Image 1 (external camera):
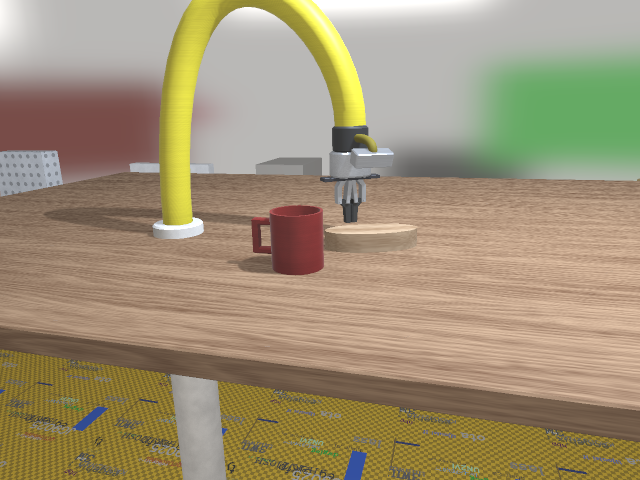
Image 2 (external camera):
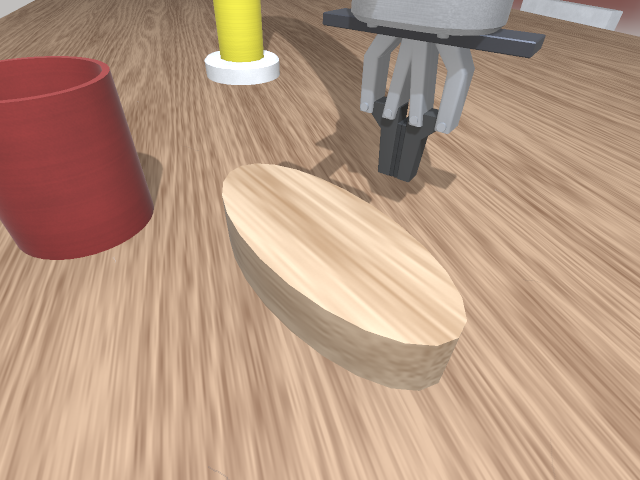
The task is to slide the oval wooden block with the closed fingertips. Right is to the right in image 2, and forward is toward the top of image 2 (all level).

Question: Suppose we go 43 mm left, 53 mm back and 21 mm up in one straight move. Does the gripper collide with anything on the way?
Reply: No.
